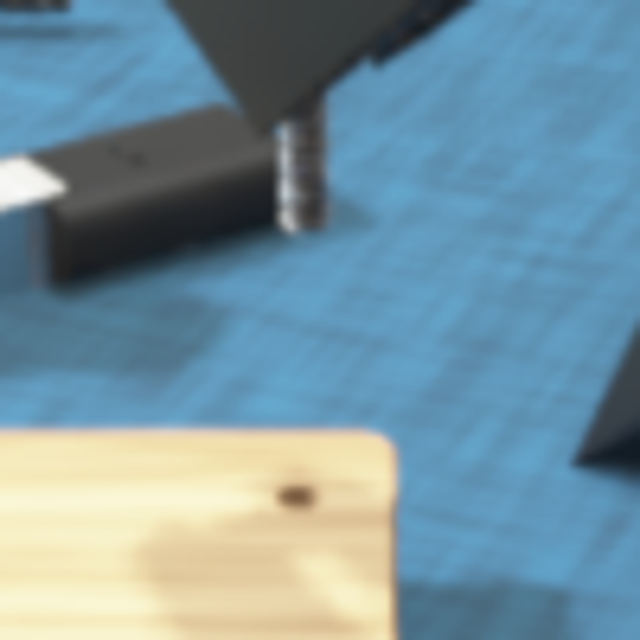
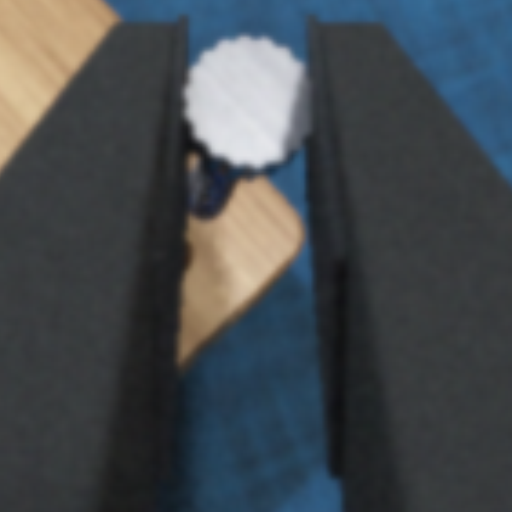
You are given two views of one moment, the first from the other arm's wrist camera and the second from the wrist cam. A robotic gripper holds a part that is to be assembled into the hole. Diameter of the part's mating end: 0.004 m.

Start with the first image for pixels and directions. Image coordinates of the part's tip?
(306, 225)

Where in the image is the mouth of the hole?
(299, 497)

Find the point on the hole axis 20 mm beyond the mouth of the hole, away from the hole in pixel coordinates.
(295, 293)

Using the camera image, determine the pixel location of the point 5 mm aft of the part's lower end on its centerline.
(305, 169)

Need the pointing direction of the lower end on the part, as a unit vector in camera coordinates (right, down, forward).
[0.00, 0.80, 0.60]

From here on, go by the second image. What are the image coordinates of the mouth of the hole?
(173, 254)

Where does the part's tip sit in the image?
(204, 199)

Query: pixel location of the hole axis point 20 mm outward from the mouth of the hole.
(195, 203)

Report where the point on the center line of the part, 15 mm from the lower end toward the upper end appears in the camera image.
(230, 144)

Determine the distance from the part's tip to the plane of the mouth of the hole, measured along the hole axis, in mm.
26.7

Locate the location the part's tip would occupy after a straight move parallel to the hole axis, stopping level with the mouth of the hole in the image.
(173, 268)

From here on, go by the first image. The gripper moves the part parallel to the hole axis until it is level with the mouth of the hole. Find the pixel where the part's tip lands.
(310, 502)

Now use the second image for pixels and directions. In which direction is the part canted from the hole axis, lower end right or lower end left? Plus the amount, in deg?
1° left

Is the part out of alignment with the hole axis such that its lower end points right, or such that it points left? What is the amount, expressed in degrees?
1° left

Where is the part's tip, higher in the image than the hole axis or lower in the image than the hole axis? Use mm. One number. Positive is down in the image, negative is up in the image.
1.4

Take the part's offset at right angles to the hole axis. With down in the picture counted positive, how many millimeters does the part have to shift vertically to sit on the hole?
-1.4 mm

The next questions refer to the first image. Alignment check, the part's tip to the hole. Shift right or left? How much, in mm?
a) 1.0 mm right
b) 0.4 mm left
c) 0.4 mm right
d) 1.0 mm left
d

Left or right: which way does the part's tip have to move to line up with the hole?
Left

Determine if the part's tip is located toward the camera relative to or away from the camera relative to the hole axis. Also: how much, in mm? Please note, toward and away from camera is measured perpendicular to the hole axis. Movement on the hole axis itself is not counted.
0.9 mm toward
